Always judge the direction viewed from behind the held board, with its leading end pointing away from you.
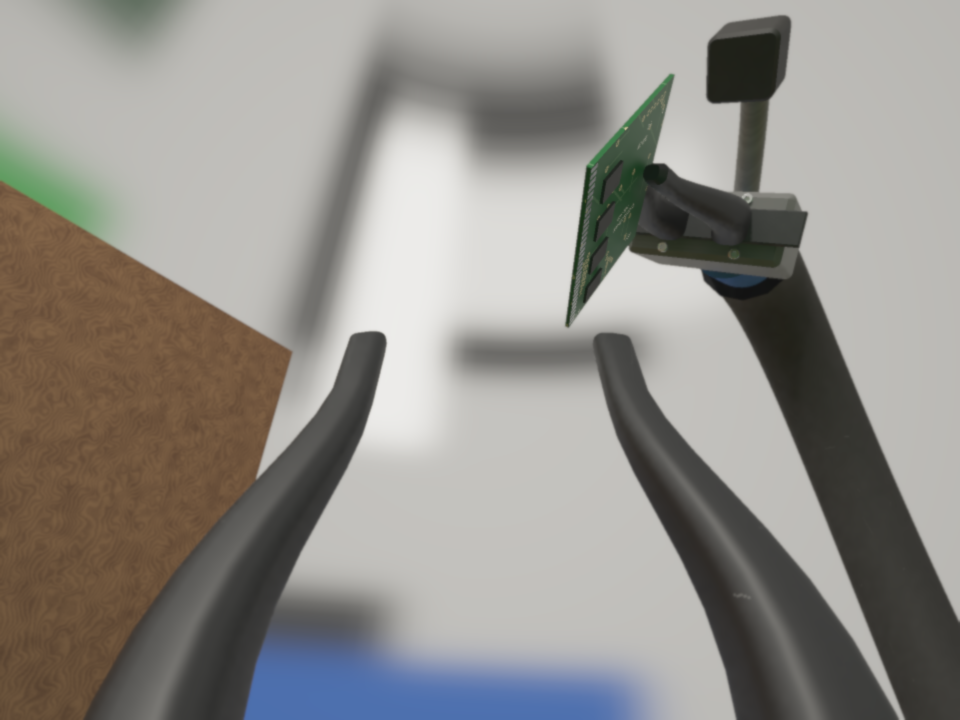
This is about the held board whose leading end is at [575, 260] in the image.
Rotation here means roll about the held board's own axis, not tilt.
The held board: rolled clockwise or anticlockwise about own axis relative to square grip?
anticlockwise

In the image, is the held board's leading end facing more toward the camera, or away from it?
toward
